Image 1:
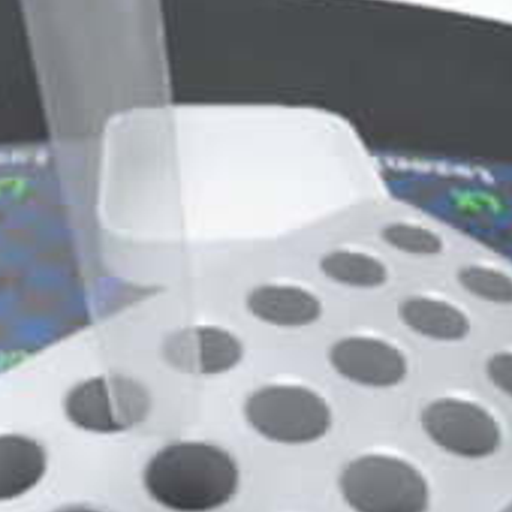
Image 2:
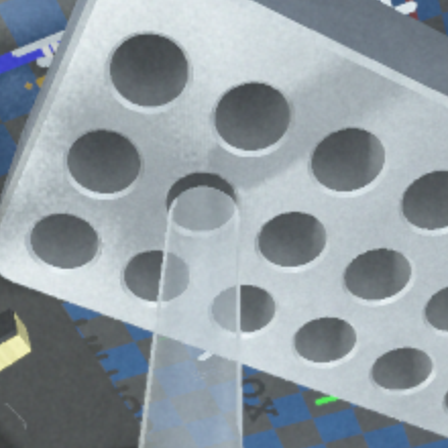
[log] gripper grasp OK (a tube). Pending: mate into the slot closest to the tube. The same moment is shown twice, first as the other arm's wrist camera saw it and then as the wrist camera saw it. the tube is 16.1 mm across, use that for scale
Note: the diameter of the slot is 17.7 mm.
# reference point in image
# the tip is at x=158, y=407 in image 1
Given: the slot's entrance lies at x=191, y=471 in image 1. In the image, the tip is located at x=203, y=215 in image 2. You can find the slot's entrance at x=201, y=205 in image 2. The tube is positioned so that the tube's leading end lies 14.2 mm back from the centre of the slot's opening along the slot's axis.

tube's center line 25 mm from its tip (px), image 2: x=200, y=276
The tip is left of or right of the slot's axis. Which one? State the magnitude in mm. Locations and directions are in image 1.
left, 6 mm
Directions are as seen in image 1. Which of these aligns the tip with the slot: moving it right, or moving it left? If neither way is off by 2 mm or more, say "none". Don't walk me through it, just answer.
right
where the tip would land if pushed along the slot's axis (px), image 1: x=160, y=460
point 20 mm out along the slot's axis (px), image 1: x=192, y=394
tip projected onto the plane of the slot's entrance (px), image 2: x=202, y=182
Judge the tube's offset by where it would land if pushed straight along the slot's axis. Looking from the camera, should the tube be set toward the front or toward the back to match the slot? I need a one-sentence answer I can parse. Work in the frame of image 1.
It should be set toward the front.
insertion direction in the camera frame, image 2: [0.00, -0.59, 0.81]
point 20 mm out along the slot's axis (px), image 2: x=203, y=253
